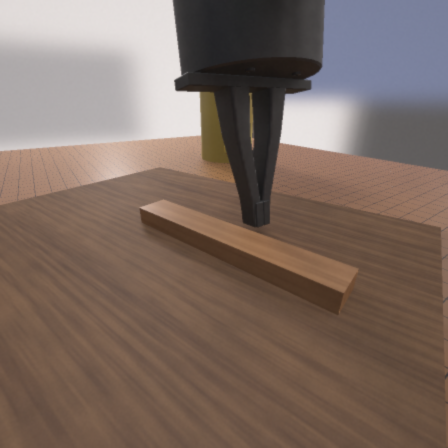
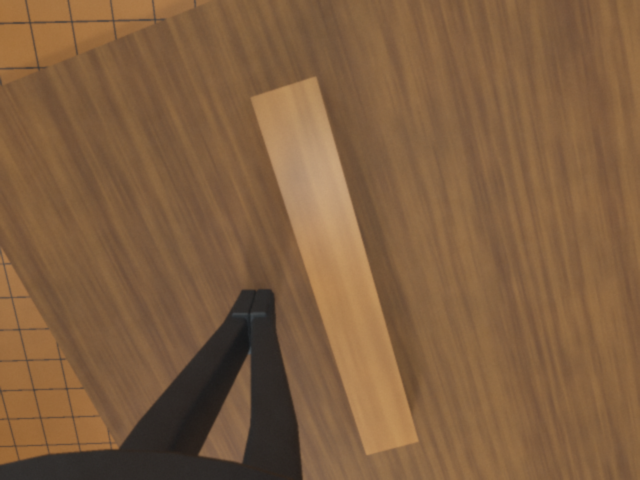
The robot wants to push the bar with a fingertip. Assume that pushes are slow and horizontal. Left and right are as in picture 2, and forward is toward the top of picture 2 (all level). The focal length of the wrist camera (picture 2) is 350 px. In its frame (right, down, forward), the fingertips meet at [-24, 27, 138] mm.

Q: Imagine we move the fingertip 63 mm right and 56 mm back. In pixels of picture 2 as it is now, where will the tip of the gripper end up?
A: [408, 428]

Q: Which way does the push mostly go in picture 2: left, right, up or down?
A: right

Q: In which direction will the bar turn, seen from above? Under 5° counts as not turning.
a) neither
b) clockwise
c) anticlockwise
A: c
